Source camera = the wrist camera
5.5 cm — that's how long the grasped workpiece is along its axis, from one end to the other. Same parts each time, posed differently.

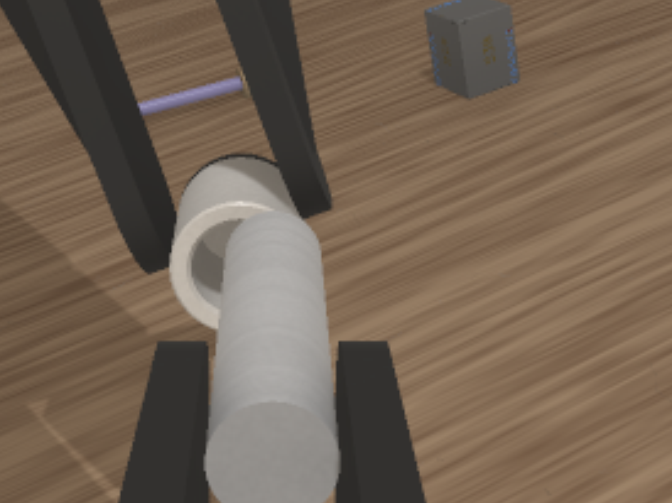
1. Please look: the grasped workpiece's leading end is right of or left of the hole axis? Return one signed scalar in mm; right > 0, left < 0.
+4.4

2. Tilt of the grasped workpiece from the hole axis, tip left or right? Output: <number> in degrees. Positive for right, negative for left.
+1

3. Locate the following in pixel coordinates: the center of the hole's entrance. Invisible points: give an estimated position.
(239, 269)

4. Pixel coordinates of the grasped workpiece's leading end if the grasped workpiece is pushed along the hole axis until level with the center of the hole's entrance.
(273, 256)

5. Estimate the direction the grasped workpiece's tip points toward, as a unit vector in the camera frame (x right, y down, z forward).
[-0.02, -0.24, 0.97]

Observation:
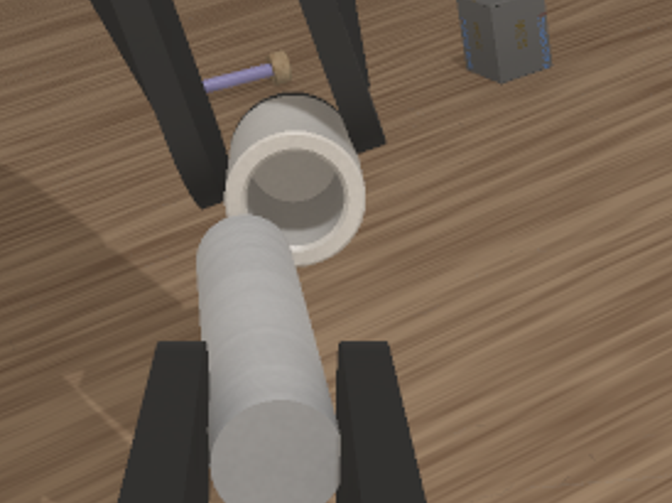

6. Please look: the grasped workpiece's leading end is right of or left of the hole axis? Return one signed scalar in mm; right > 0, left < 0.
-6.6

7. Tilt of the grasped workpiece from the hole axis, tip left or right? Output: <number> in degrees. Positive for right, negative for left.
-5

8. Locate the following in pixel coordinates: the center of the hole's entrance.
(295, 200)

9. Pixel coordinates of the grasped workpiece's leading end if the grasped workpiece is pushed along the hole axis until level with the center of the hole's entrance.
(244, 257)

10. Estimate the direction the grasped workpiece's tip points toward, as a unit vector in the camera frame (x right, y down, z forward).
[-0.10, -0.23, 0.97]
